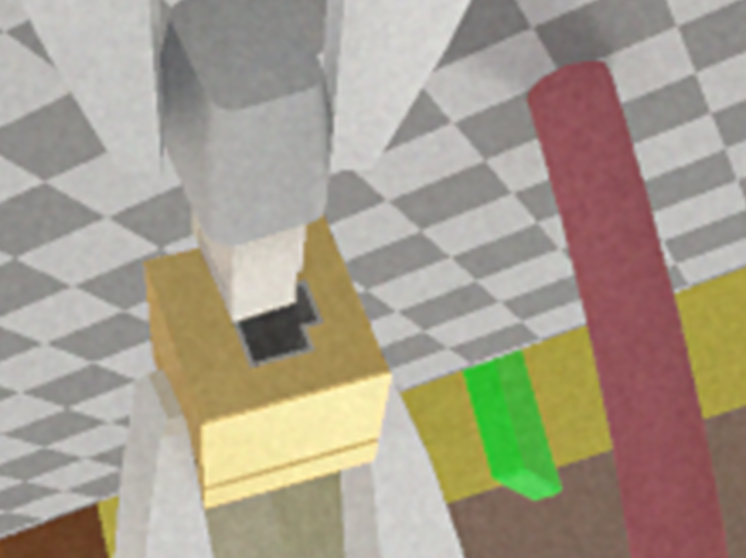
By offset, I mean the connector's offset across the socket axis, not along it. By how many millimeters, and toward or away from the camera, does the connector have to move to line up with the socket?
9.5 mm away from the camera.
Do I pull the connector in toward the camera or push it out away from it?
Push it out away from the camera, 9.5 mm.
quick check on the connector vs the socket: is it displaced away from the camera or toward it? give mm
toward the camera, 9.5 mm
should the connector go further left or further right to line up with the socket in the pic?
further right
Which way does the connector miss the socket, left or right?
left
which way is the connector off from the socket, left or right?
left
